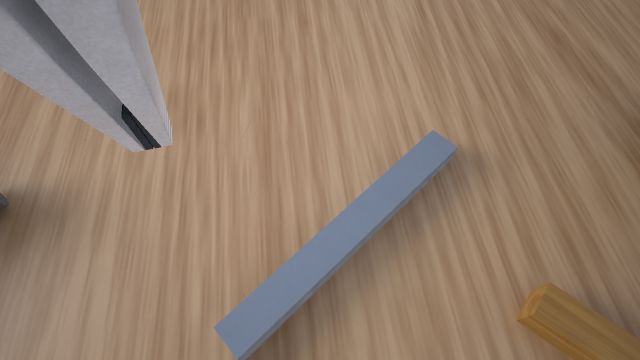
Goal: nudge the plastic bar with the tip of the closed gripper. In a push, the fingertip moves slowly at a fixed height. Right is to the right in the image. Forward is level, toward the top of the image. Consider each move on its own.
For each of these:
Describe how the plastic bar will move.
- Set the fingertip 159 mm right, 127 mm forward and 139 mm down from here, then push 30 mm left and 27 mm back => It slides along with almost no turn.
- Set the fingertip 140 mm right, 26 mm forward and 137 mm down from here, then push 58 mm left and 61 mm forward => It slides, and turns counterclockwise by about 25° (seen from above).
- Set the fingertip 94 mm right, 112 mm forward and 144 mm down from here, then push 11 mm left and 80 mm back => It slides, and turns clockwise by about 20° (seen from above).
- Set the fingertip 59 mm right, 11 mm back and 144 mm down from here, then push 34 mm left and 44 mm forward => It slides, and turns clockwise by about 25° (seen from above).
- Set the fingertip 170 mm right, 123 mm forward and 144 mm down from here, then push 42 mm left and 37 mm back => It slides along with almost no turn.
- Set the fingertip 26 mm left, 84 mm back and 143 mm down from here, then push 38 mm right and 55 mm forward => It slides along with almost no turn.
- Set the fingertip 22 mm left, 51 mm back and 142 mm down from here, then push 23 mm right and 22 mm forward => It slides along with almost no turn.
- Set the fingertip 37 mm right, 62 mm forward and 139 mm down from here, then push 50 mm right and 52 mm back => It slides, and turns clockwise by about 25° (seen from above).
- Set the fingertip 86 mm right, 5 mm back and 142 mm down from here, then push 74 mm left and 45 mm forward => It slides, and turns clockwise by about 30° (seen from above).
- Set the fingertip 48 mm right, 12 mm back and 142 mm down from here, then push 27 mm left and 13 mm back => It slides along with almost no turn.
